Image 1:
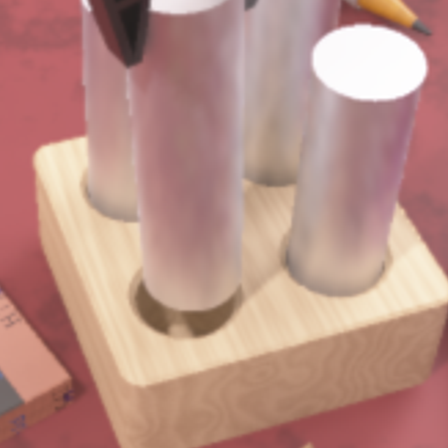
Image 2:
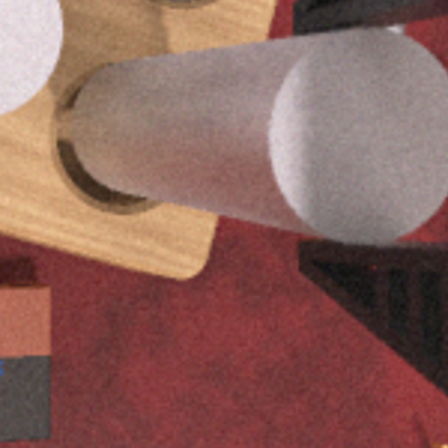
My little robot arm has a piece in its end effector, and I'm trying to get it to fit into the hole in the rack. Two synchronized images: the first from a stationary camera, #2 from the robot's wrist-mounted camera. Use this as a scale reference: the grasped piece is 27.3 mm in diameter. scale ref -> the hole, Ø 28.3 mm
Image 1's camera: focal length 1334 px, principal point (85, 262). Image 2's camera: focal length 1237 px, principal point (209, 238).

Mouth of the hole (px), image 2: (124, 138)
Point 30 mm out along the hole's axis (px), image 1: (188, 221)
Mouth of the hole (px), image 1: (185, 294)
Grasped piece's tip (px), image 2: (135, 126)
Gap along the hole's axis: 8.5 mm
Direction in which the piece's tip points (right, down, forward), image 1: [0.08, 0.63, 0.77]

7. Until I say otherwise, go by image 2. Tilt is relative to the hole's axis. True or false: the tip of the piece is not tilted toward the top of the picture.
False

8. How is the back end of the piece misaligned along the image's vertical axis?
Tilted down
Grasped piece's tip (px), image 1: (192, 271)
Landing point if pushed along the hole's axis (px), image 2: (124, 129)
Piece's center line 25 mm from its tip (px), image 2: (173, 128)
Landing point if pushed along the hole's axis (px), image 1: (191, 291)
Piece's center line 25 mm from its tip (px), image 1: (190, 212)
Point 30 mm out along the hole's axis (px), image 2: (168, 131)

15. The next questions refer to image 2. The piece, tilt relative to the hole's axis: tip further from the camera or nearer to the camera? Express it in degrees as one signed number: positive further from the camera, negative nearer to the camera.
1

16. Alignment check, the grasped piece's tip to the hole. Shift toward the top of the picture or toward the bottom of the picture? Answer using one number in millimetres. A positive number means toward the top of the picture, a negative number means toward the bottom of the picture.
-2.0

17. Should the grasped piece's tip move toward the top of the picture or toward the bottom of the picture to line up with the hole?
Down

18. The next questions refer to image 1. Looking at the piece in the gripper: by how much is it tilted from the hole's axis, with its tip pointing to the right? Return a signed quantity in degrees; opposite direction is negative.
3
